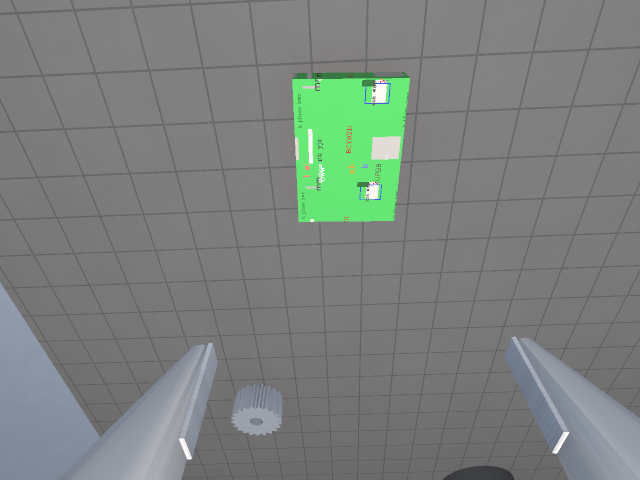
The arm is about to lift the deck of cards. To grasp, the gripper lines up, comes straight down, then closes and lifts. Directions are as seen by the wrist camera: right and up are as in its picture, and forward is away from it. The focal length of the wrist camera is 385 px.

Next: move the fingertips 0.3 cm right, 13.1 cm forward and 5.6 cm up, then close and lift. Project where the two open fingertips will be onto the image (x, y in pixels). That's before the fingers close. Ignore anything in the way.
(275, 205) and (412, 202)

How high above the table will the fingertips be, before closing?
1.2 cm

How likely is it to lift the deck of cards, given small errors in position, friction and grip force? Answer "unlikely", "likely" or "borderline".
likely

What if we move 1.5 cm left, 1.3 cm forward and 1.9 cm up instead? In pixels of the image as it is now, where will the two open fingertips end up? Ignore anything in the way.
(182, 284) and (443, 278)

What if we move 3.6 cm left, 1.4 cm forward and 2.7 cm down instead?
(119, 419) and (379, 415)

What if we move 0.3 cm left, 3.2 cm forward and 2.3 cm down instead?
(228, 388) and (457, 383)
